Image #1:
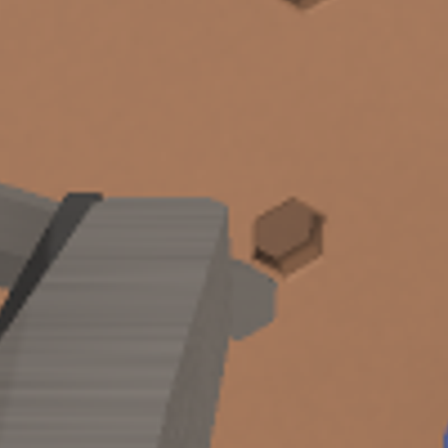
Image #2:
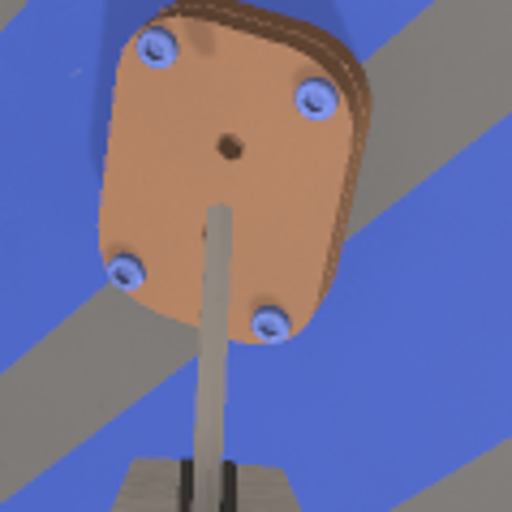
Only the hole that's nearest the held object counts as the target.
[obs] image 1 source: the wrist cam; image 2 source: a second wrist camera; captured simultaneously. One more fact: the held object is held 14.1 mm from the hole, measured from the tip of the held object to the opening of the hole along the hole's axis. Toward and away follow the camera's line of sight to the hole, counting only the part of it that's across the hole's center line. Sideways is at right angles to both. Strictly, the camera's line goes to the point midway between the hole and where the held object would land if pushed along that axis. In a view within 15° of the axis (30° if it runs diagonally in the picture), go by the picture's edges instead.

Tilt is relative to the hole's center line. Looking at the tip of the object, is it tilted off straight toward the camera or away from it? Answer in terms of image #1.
Away

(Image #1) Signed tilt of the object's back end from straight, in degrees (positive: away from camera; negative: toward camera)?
-28°

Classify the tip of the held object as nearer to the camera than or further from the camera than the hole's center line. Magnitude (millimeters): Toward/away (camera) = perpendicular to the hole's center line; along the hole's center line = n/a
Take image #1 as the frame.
nearer, 3.1 mm

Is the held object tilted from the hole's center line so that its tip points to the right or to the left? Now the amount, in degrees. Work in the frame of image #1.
right, 8°

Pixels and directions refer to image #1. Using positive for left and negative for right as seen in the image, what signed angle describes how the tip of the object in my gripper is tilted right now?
-8°

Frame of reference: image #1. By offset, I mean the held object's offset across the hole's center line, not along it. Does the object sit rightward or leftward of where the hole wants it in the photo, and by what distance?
Leftward, 3.4 mm

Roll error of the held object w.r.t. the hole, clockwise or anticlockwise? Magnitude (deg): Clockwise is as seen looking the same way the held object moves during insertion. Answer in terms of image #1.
0°
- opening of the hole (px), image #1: [290, 239]
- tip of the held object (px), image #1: [243, 301]
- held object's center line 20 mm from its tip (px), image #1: [141, 273]
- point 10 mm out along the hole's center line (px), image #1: [323, 290]
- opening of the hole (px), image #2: [229, 146]
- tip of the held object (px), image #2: [219, 211]
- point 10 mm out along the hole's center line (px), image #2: [199, 180]
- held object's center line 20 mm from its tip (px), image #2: [213, 345]
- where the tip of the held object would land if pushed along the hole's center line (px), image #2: [260, 162]
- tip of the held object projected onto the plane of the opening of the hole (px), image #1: [203, 228]
